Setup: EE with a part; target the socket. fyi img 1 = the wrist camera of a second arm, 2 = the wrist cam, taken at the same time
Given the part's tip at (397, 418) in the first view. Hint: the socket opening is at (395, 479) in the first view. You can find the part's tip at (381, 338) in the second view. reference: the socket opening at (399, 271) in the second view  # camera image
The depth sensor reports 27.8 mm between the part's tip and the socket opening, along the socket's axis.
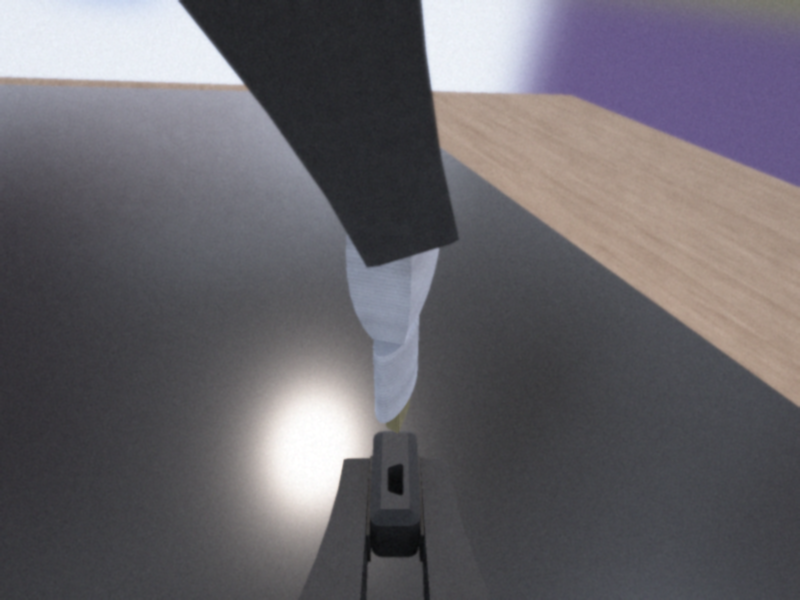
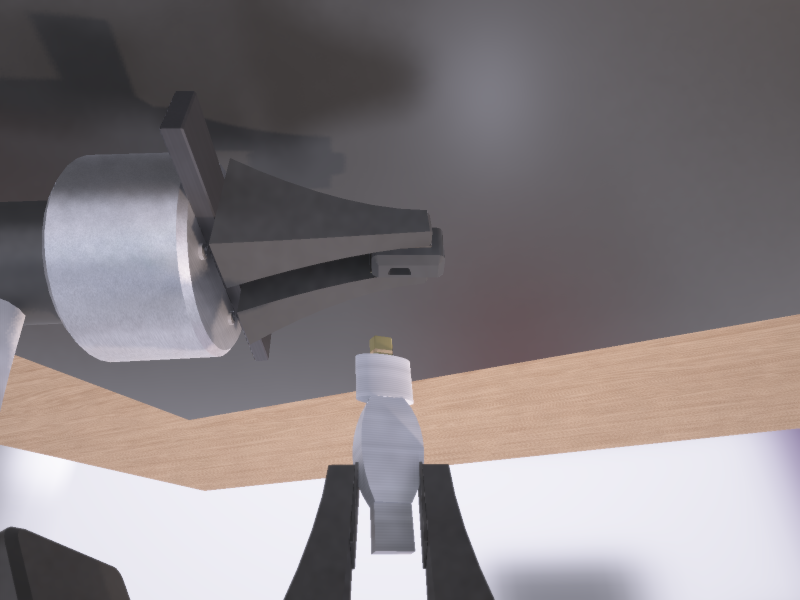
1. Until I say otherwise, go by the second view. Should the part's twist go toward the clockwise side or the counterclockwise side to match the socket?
counterclockwise
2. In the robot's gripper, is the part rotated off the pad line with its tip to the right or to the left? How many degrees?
3.0 degrees left
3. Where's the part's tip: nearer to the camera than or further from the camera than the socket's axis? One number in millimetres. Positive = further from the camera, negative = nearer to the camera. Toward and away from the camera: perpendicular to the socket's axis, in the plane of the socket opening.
0
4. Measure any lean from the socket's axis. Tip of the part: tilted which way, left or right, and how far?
3.0° to the left
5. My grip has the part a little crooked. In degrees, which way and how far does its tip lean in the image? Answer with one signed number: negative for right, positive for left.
3.0°
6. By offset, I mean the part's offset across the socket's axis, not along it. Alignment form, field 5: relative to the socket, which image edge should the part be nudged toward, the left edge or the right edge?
Right edge
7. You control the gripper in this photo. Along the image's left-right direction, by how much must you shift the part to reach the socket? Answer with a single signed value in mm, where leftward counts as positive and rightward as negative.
-6 mm
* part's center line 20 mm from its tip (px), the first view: (397, 330)
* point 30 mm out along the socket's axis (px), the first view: (395, 386)
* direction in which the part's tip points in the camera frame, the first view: [0.00, 0.84, 0.55]
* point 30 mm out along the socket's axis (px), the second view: (401, 344)
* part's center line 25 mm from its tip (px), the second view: (385, 413)
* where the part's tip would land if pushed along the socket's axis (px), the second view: (382, 272)
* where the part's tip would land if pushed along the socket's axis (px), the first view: (396, 503)
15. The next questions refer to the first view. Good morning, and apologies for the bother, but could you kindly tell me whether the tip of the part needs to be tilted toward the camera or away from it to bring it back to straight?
Away
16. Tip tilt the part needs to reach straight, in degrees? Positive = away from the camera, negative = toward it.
+3.0°
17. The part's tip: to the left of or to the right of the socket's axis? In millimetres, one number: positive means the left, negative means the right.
0
